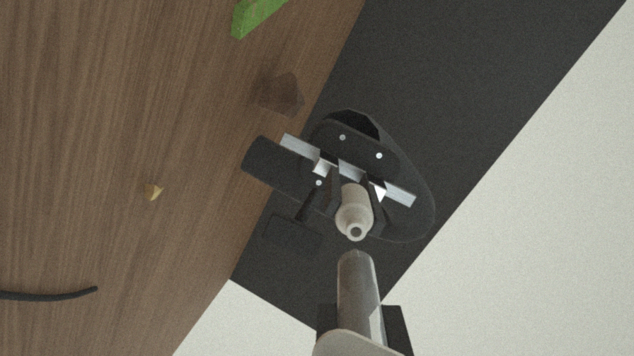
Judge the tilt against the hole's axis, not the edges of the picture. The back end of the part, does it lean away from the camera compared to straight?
No

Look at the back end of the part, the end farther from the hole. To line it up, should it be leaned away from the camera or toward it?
Away

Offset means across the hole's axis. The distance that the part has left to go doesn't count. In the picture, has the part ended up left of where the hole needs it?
Yes

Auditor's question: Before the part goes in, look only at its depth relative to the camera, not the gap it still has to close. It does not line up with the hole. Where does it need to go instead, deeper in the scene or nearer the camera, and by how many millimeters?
Deeper in the scene, 3.0 mm
